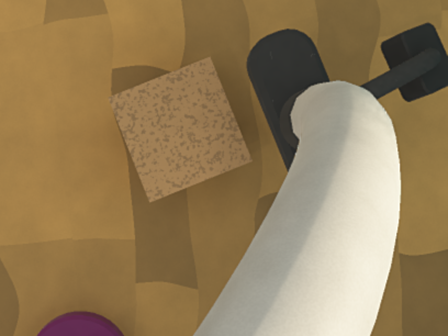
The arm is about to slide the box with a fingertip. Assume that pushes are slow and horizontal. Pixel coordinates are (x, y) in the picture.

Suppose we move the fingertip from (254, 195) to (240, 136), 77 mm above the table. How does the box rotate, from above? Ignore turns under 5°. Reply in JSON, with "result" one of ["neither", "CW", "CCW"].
{"result": "CCW"}
